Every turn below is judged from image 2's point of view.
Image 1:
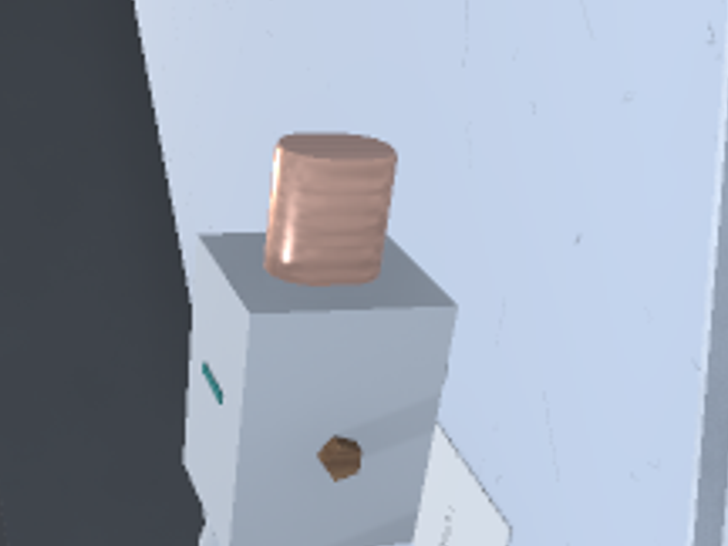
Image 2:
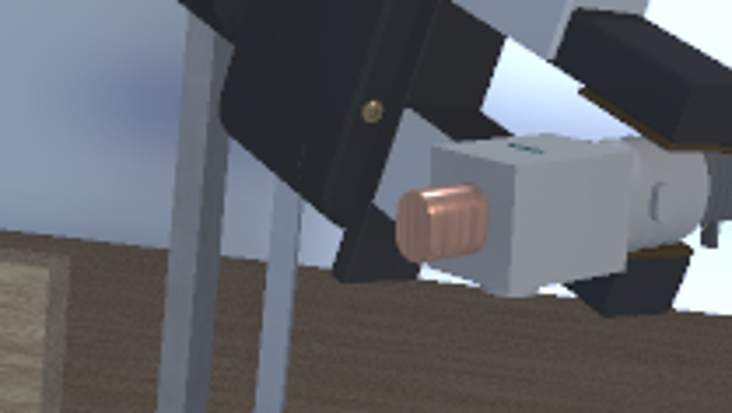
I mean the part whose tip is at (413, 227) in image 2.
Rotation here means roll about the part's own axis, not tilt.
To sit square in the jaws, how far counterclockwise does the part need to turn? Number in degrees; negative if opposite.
-17
